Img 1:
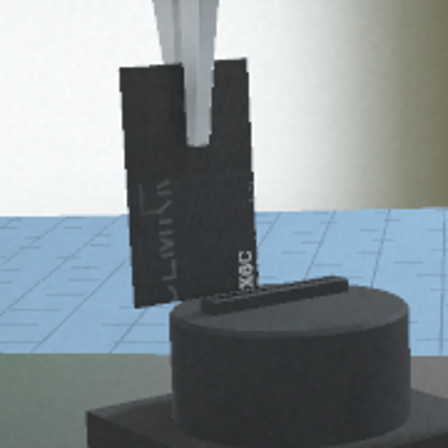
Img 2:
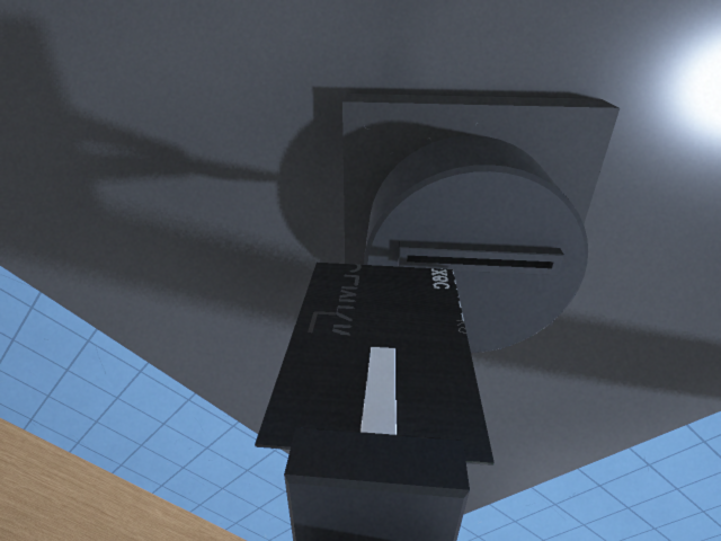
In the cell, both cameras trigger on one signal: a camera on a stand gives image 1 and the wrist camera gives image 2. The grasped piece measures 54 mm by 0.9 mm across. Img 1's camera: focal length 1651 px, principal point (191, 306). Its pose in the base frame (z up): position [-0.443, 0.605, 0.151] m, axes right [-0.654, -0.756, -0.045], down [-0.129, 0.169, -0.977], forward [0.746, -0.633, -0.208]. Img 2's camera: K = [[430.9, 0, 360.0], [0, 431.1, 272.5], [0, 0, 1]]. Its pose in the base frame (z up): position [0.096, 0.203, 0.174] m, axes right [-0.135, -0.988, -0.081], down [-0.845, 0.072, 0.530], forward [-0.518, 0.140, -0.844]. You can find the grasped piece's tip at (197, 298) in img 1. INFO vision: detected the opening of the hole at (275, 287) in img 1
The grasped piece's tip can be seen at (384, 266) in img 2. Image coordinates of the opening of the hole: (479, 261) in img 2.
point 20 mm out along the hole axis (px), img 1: (273, 236)
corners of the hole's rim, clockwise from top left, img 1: (211, 298), (331, 277), (336, 278), (216, 299)
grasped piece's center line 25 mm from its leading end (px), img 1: (194, 230)
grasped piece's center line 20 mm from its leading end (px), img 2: (382, 294)
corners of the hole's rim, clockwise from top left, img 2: (407, 255), (553, 261), (551, 268), (406, 261)
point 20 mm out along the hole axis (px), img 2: (487, 290)
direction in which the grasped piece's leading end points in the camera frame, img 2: [0.08, -0.51, 0.86]
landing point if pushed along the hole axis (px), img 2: (384, 263)
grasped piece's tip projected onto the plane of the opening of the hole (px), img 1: (198, 303)
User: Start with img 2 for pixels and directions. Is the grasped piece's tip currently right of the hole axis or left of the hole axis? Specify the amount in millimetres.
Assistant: 36.9 mm left
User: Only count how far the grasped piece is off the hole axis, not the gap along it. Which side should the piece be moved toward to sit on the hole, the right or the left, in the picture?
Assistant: right
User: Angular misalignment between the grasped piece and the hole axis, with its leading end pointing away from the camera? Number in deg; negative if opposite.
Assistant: 1
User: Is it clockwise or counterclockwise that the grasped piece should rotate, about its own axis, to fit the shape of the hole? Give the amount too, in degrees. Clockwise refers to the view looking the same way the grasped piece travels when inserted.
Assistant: 0°
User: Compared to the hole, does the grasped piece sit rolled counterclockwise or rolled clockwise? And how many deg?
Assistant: 0°
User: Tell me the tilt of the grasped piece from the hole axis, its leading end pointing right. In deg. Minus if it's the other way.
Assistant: 0
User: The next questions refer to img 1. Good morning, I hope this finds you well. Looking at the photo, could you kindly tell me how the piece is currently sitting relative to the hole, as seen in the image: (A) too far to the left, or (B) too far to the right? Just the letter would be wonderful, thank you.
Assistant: A
